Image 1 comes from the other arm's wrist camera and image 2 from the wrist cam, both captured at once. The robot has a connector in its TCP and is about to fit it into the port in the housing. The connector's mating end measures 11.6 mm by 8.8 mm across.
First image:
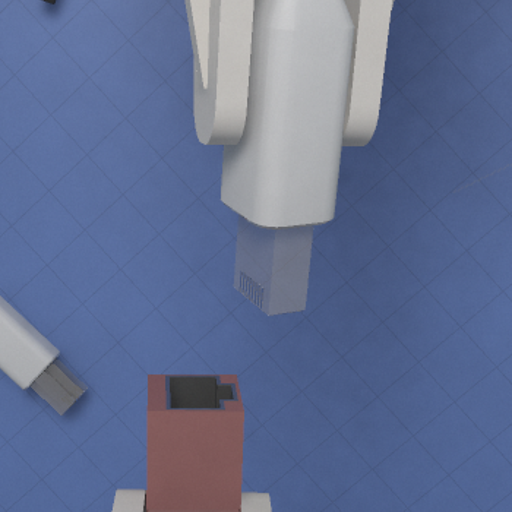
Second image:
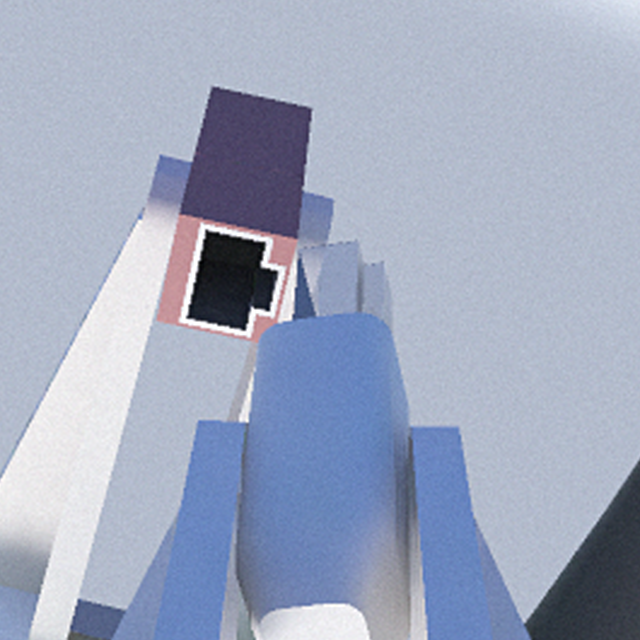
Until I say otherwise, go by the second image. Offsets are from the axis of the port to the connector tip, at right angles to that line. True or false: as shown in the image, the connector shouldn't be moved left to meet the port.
False

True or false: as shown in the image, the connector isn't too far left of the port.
True

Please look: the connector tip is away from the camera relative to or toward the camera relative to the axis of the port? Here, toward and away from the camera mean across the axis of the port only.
toward

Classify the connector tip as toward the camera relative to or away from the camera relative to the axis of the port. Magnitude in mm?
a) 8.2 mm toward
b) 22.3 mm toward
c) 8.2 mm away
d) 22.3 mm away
a

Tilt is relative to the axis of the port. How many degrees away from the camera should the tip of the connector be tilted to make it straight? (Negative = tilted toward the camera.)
7°

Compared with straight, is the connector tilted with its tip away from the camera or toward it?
It's tilted with its tip toward the camera.

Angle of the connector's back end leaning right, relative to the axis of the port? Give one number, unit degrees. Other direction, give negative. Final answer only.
1

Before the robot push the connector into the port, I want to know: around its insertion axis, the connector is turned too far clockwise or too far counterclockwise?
Too far counterclockwise

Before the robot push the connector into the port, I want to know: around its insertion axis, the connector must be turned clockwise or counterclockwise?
Clockwise

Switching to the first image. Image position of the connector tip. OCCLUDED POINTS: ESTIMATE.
[268, 299]

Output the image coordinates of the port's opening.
[194, 392]

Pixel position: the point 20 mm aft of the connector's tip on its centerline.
[278, 179]

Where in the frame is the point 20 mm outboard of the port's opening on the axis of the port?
[196, 266]

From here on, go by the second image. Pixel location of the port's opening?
[226, 280]

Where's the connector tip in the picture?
[338, 285]

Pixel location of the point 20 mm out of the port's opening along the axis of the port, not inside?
[208, 374]

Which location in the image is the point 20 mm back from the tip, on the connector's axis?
[332, 409]

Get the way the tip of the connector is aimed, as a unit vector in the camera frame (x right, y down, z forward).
[0.04, -0.47, 0.88]

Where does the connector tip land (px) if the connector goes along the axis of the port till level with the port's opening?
[342, 233]

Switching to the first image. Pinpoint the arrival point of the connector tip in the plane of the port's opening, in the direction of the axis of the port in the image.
[265, 370]
